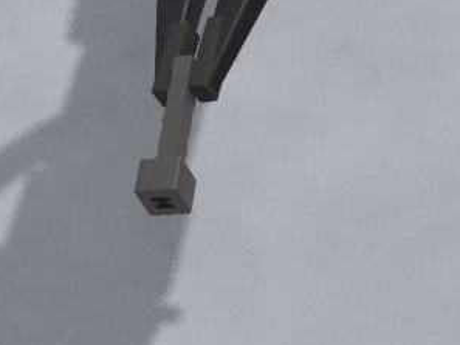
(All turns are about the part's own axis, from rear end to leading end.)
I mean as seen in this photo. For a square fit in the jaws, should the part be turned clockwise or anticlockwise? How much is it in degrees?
Anticlockwise, 9 deg
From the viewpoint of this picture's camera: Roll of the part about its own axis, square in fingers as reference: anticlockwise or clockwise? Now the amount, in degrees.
Clockwise, 9 deg
